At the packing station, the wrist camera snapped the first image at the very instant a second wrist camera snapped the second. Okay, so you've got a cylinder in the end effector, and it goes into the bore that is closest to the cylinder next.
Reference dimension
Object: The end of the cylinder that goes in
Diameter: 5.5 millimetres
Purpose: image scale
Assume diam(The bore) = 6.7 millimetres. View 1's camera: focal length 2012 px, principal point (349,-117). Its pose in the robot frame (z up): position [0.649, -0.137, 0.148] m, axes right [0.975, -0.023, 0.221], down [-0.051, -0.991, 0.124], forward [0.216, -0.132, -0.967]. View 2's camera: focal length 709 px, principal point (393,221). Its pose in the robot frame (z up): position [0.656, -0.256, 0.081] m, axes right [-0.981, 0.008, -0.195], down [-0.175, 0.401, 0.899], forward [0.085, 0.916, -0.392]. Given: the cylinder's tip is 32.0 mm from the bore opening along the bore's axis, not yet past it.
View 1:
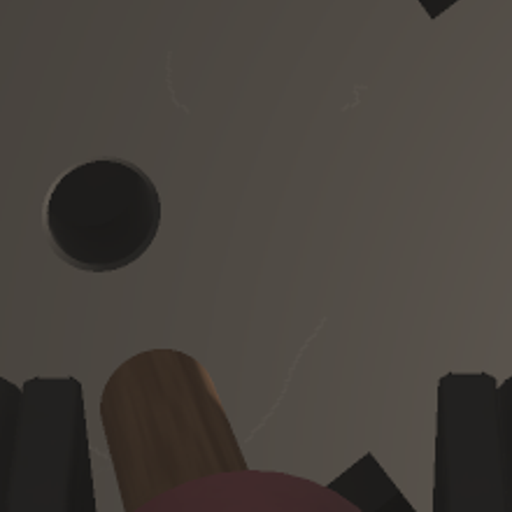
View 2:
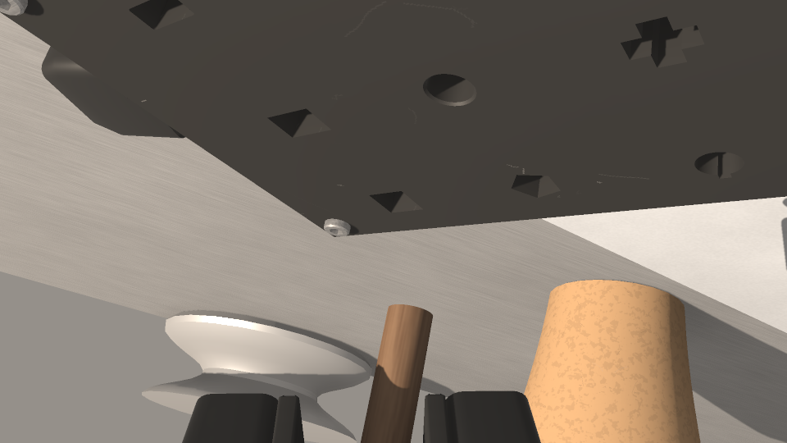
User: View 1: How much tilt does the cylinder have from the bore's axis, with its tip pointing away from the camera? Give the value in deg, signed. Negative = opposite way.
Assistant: 0

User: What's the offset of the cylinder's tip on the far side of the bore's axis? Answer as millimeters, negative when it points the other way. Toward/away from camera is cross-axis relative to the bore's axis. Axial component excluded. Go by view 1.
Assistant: -0.2

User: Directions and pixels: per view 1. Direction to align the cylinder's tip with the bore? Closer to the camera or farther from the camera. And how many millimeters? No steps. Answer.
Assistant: 0.2 mm farther

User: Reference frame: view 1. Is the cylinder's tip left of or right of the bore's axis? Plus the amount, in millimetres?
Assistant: 0.5 mm left

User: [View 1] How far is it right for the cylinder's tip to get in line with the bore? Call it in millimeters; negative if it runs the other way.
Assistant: 0.5
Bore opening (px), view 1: (101,214)
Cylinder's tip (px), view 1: (158,404)
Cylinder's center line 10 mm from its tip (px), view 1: (187,493)
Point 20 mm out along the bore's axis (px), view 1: (139,320)
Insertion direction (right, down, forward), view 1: [-0.22, -0.12, 0.97]
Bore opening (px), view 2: (449,90)
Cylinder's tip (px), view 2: (410,312)
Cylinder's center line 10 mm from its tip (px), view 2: (394,395)
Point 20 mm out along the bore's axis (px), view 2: (423,221)
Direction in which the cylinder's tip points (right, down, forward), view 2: [0.19, -0.90, 0.39]
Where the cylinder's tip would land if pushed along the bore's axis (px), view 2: (453,91)
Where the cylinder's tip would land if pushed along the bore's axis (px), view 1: (92,213)

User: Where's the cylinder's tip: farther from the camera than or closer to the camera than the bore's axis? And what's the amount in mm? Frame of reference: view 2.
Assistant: 0.1 mm farther

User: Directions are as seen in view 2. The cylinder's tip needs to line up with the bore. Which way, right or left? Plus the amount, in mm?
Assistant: 0.6 mm left

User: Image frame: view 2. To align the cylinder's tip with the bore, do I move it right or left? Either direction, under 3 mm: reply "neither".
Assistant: neither
